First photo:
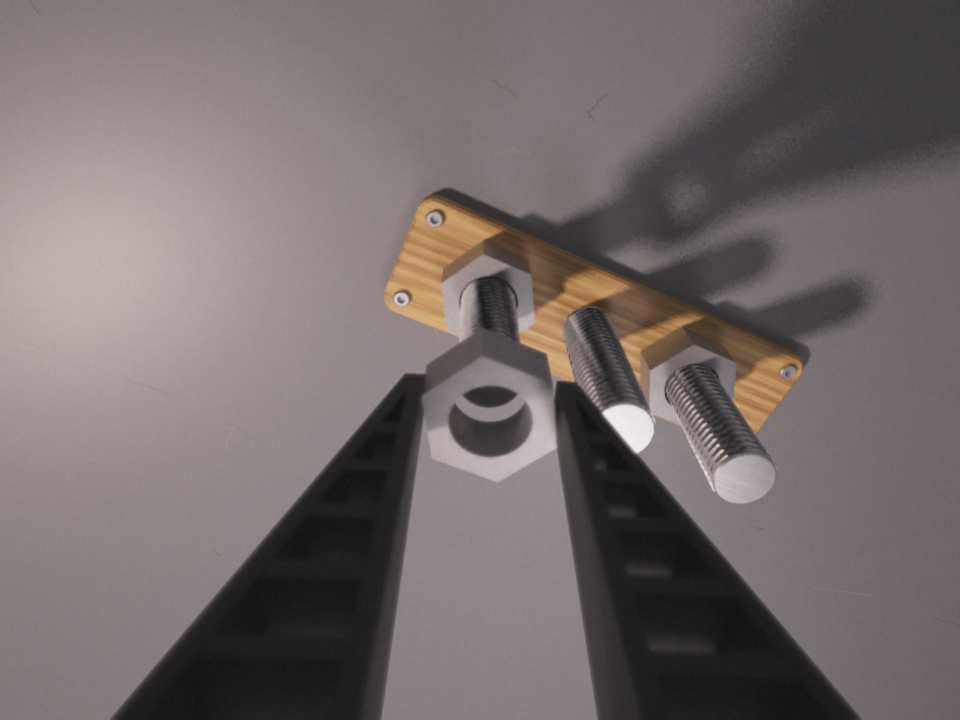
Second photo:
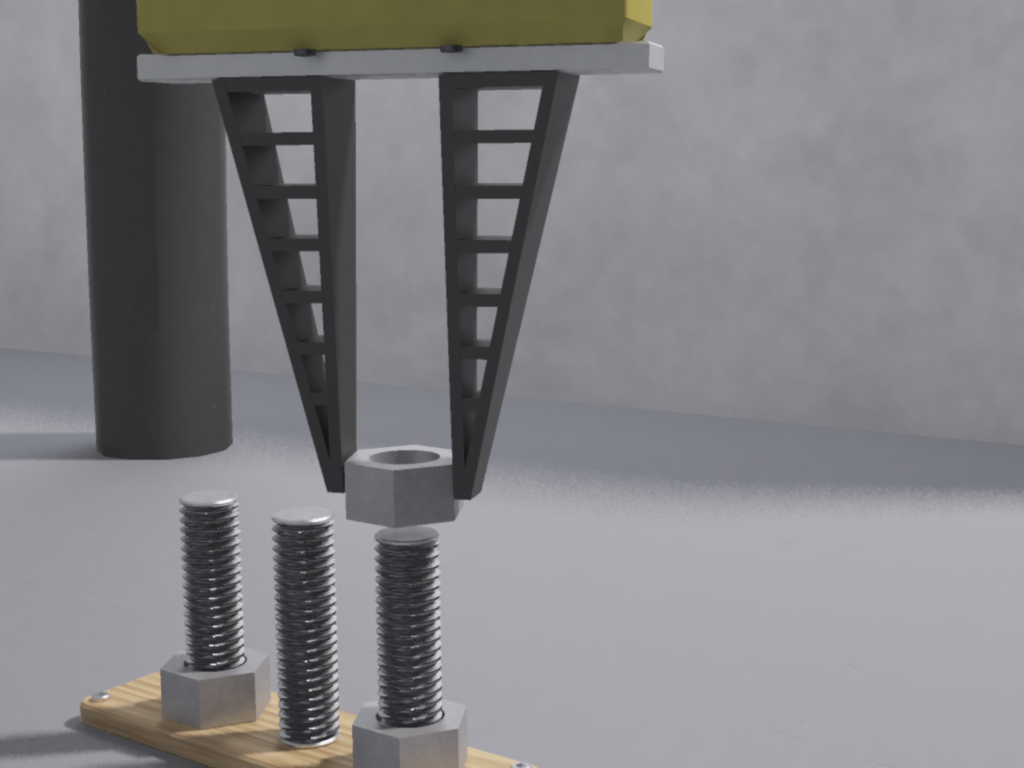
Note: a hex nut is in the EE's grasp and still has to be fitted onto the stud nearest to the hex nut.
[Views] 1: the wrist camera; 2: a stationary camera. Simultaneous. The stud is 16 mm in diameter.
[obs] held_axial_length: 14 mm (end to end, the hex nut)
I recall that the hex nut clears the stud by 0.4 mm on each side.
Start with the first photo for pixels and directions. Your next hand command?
It's lined up and straight, so push it straight on.
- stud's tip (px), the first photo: (489, 379)
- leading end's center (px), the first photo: (489, 388)
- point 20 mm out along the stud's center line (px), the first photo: (490, 428)
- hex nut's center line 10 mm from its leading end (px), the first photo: (490, 413)
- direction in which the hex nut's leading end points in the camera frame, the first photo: [0.00, -0.45, 0.89]
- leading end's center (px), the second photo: (405, 513)
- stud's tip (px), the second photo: (406, 533)
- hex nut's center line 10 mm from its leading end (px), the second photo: (404, 471)
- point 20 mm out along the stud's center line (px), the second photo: (405, 450)
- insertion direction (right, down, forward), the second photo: [0.01, 0.99, 0.16]
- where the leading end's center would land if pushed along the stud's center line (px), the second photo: (406, 533)
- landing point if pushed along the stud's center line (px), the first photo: (489, 378)
